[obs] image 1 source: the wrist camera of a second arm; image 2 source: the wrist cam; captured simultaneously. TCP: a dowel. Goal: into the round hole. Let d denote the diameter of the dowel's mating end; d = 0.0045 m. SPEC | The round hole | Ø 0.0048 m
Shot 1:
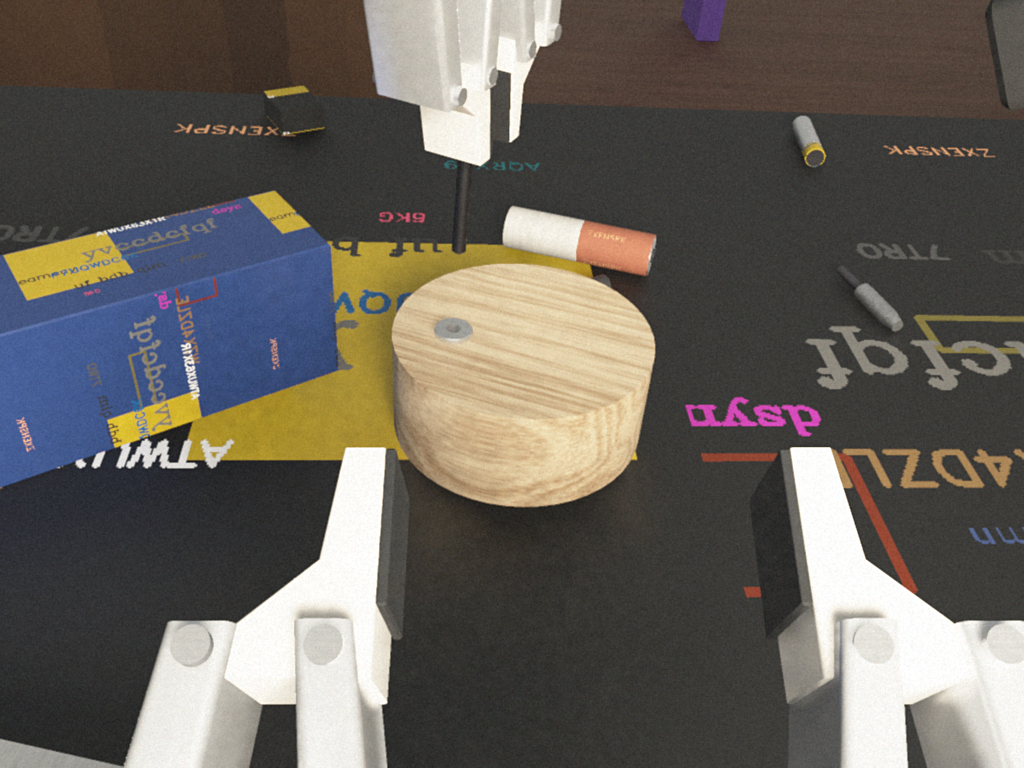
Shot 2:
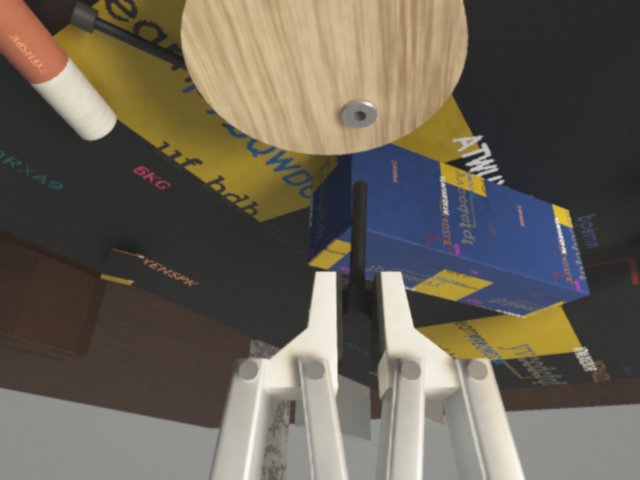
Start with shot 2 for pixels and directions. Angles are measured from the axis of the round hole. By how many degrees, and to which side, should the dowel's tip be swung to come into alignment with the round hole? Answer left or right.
2 degrees, left

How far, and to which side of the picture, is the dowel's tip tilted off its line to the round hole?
2° to the right

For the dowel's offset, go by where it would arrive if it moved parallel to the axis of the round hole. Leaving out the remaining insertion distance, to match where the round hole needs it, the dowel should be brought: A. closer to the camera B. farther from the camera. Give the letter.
B
